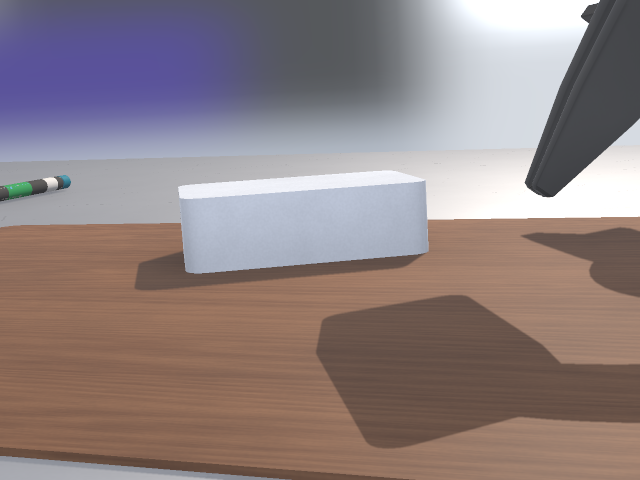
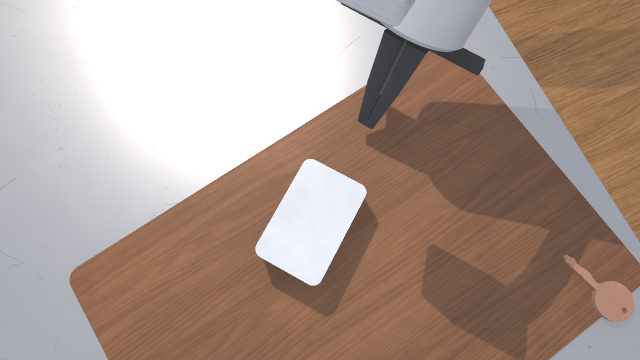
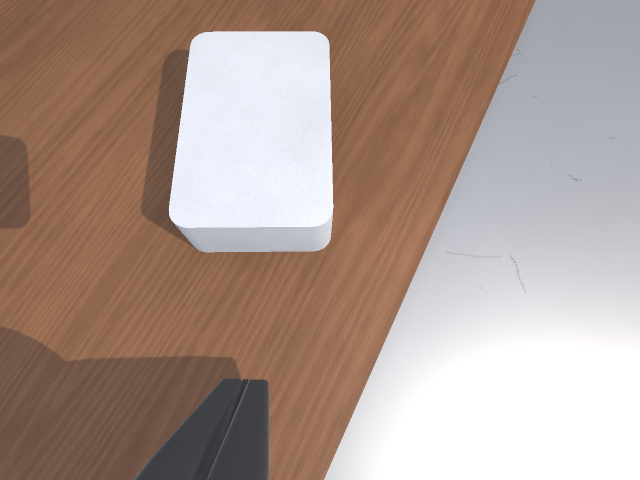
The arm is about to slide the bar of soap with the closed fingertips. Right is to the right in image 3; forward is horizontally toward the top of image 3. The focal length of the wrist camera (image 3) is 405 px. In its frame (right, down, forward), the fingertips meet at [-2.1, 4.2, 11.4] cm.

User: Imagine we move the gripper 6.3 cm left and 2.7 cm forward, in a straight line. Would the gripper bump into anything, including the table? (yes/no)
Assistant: no

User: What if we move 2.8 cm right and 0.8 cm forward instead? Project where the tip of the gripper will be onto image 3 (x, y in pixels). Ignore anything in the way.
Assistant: [345, 358]

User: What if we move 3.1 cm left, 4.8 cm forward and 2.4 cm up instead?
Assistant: [127, 196]

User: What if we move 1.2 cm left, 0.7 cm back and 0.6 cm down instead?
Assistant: [207, 415]
